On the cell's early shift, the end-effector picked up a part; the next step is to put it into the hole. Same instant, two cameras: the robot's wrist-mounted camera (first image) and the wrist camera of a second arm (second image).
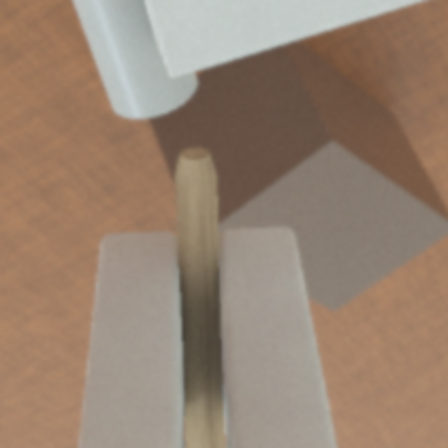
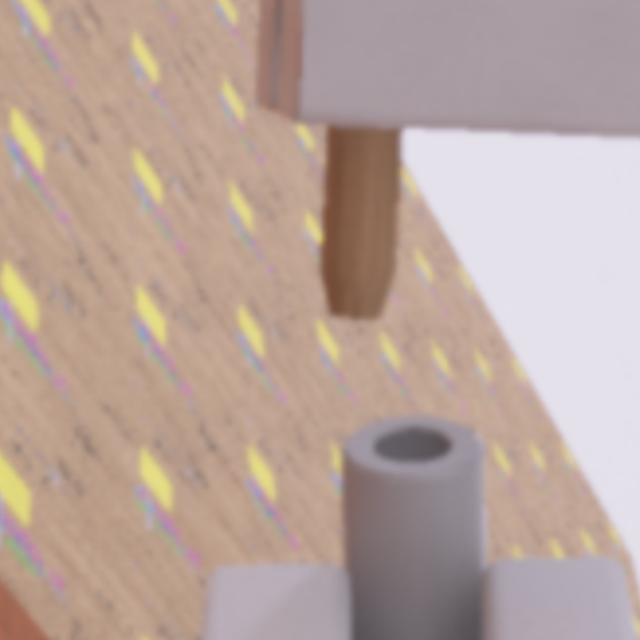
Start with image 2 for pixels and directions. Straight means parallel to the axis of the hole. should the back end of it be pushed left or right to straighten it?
left

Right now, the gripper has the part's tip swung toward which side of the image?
Left

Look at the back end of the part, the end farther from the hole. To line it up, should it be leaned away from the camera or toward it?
Toward it

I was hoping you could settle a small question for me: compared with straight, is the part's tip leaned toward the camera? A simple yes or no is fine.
Yes

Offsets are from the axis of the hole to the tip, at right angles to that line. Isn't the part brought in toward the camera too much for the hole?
Yes

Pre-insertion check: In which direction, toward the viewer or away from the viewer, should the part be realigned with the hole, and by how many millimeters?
Away from the viewer, 2 mm

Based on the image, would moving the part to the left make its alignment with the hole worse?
Yes

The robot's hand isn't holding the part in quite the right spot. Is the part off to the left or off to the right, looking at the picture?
It's off to the left.

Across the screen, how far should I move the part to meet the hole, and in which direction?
3 mm to the right
